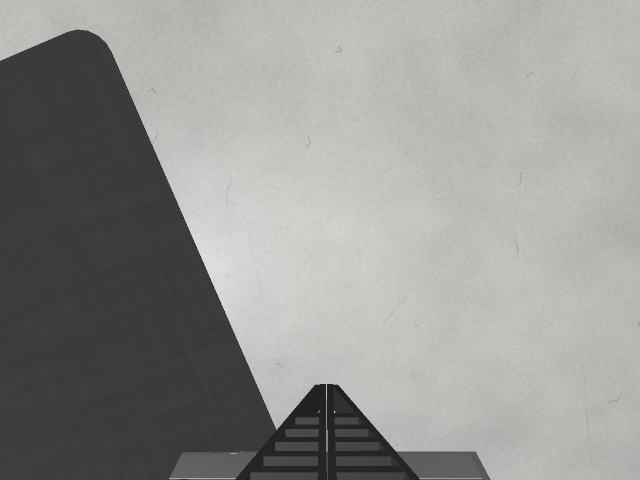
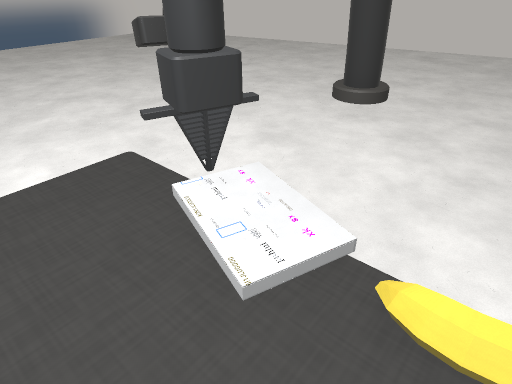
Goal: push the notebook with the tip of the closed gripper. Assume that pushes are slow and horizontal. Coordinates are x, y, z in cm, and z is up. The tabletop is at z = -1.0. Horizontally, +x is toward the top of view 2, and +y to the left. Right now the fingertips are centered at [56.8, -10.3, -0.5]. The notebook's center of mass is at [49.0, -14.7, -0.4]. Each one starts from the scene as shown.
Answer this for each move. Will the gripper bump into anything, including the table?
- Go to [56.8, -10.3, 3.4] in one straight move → No.
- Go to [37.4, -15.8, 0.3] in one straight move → Yes.
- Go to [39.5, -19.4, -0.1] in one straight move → Yes.
